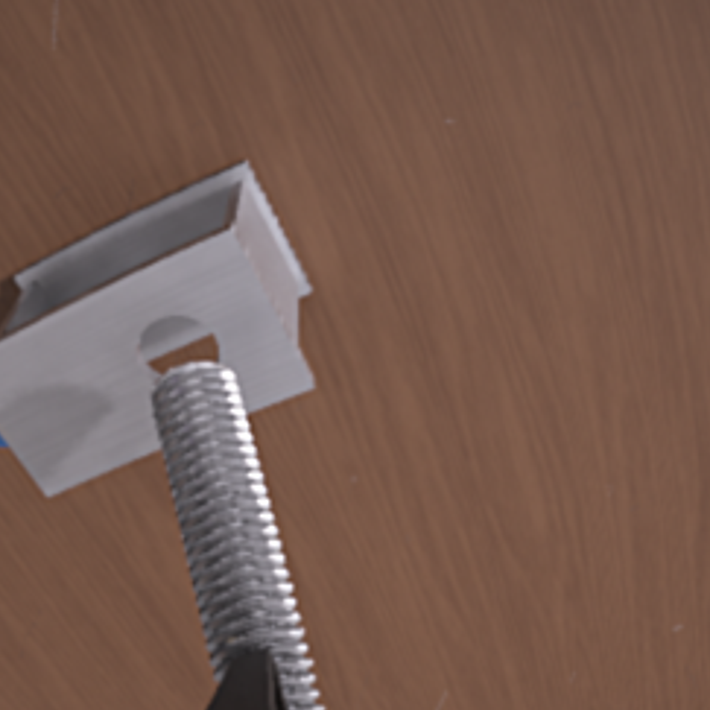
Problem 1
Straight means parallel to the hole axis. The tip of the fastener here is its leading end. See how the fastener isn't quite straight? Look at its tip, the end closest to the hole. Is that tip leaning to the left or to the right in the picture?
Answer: Left
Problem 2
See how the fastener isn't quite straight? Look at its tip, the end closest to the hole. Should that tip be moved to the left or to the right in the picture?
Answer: Right
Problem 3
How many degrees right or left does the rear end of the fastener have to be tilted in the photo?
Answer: 21° left.
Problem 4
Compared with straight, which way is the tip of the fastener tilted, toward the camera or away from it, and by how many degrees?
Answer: Toward the camera, 25°
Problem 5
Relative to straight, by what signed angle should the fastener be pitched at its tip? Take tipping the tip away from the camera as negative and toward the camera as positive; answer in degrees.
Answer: -25°
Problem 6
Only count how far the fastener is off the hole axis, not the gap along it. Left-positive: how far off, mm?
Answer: -3.9 mm
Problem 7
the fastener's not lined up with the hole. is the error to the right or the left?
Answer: to the right
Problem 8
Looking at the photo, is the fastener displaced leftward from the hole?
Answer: No
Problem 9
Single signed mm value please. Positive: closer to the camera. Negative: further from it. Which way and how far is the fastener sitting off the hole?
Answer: 3.8
